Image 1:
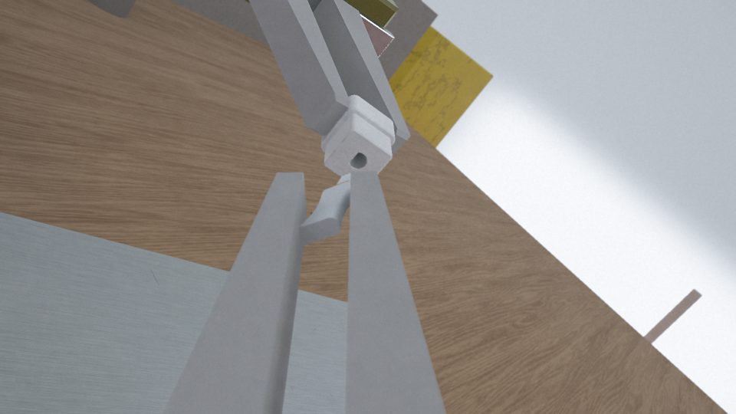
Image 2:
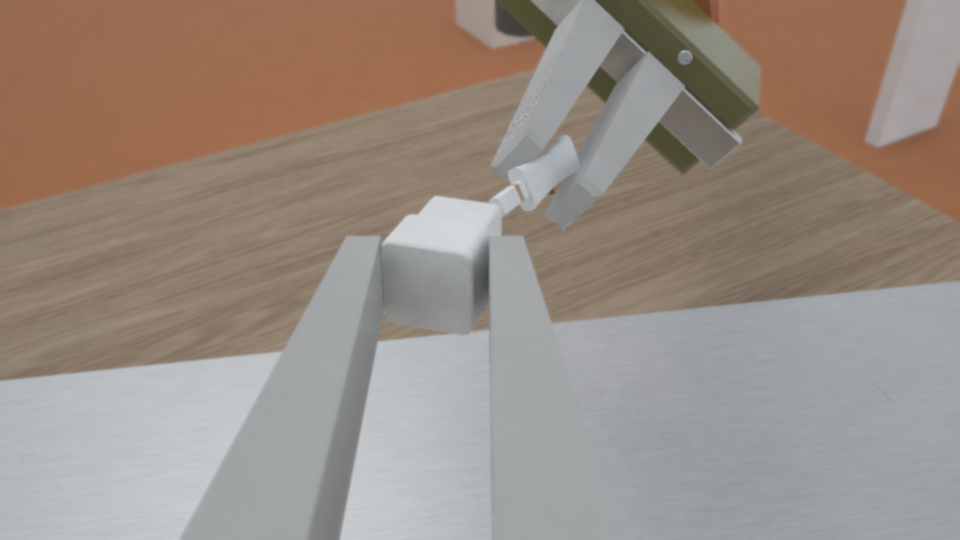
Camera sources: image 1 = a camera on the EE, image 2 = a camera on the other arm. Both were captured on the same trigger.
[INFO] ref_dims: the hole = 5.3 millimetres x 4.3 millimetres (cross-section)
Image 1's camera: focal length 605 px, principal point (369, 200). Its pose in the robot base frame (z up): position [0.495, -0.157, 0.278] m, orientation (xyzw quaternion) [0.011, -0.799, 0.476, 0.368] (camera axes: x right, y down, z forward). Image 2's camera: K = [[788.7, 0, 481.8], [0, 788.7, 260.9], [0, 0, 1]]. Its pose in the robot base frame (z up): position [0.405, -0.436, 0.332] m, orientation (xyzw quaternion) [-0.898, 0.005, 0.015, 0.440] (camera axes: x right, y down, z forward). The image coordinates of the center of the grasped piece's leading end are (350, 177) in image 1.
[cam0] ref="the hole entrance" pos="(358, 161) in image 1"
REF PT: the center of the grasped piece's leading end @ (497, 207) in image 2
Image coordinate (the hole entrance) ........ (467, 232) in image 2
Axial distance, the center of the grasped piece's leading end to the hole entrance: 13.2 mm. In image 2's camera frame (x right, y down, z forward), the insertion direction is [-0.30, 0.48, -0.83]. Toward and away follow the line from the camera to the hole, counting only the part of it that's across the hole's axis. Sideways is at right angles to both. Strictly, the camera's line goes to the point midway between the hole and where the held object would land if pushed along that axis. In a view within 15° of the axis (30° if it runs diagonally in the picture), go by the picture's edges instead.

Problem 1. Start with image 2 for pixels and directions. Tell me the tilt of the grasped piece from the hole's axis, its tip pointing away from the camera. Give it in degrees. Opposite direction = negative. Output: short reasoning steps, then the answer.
Tip at (497, 207)
30 mm back along its center line: (559, 162)
If it were straight, that would be at (531, 158)
The difference has a component of 13.9 px toward the camera
At about 3.61 px/mm, that's 13.9 / 3.61 = 3.9 mm
Its back end leans asin(3.9 / 30) = 7° that way, so its tip points away from the camera
So: 7

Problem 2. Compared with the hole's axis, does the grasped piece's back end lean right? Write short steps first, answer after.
Tip at (497, 207)
30 mm back along its center line: (559, 162)
If it were straight, that would be at (531, 158)
The difference has a component of 25.1 px right
At about 3.96 px/mm, that's 25.1 / 3.96 = 6.3 mm
Its back end leans asin(6.3 / 30) = 12° that way, so its tip points left
So: Yes

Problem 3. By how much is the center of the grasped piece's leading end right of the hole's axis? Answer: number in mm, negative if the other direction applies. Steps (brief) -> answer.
Tip at (497, 207), hole at (467, 232)
Gap along the axis ≈ 13.2 mm
Pushed straight in, it lands at (479, 234)
Its miss has a component of 10.8 px right
Scale that way ≈ 4.78 px/mm
Offset = 10.8 / 4.78 = 2.3 mm
So: 2.3

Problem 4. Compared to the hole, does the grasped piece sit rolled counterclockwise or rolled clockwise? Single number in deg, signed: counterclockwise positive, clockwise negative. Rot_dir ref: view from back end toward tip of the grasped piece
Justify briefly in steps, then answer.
Across its tip, its midline runs from (493, 197) to (501, 217)
Matched to the hole, that would run from (497, 197) to (497, 217)
So it's rolled about 27° clockwise
So: -27
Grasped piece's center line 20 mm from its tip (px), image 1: (333, 204)
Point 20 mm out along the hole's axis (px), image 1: (358, 195)
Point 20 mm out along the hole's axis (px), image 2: (495, 193)
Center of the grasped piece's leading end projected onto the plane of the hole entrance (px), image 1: (350, 156)

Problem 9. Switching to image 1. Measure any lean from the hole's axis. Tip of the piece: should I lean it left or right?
Left.
